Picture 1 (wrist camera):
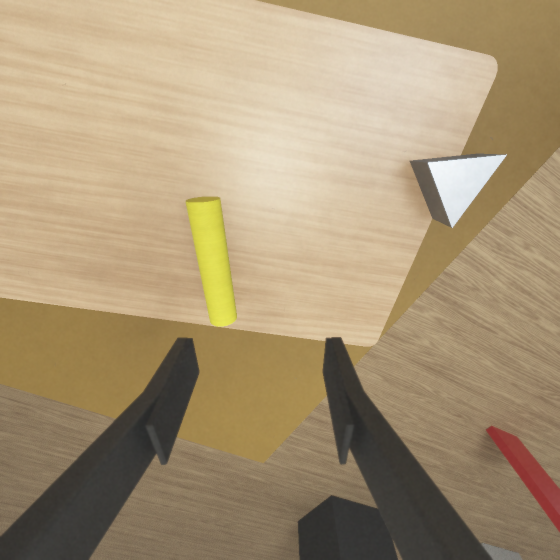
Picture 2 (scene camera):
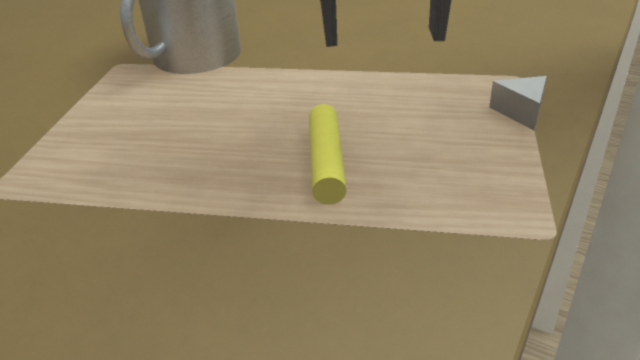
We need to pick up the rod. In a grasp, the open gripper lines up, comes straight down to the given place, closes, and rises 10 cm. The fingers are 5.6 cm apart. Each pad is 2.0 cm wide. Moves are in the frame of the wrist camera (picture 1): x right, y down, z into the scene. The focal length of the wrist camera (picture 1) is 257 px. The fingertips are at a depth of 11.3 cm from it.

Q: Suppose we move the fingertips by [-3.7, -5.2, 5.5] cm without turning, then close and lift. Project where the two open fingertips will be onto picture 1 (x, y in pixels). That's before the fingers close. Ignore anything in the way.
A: [168, 250] and [253, 250]

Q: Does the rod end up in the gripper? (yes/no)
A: no

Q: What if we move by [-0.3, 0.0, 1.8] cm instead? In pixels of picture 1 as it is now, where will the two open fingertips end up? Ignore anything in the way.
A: [202, 344] and [312, 344]

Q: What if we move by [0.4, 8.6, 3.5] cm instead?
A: [224, 486] and [320, 486]
